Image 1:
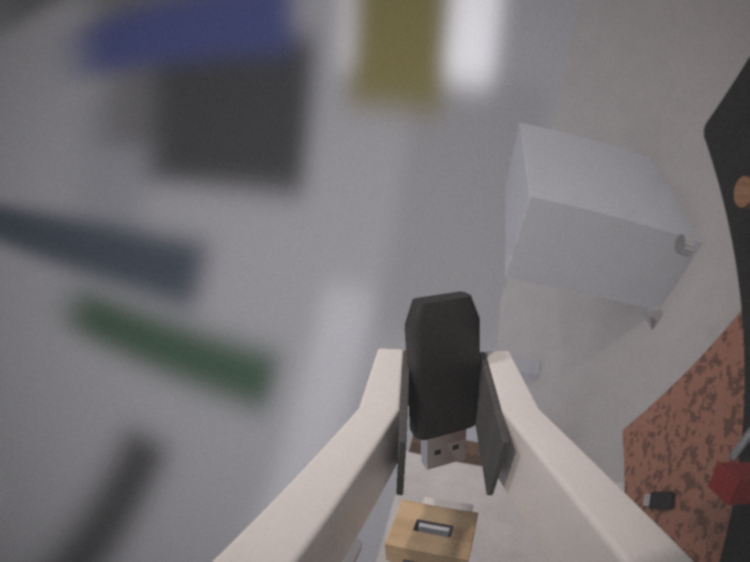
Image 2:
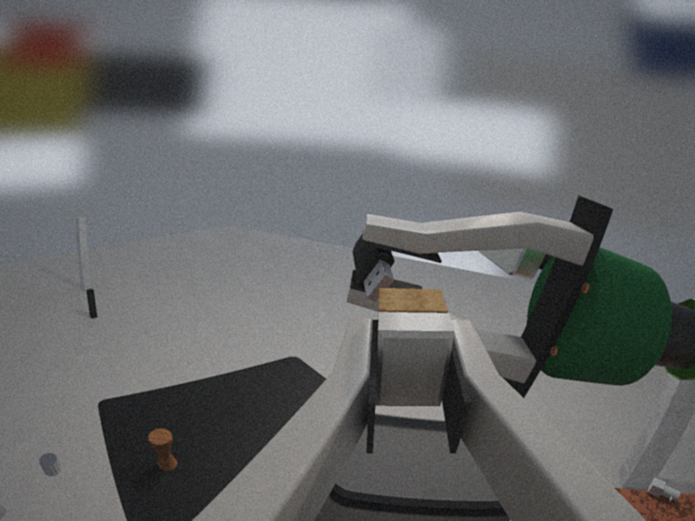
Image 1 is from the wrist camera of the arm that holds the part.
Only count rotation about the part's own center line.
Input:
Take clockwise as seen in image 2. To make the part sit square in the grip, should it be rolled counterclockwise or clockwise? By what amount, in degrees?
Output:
20.2° counterclockwise

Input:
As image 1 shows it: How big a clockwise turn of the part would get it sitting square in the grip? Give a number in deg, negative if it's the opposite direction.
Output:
20.2

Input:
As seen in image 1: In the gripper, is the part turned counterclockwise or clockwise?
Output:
counterclockwise

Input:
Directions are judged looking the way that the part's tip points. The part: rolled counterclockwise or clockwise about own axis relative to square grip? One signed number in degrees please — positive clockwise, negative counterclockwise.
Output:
-20.2
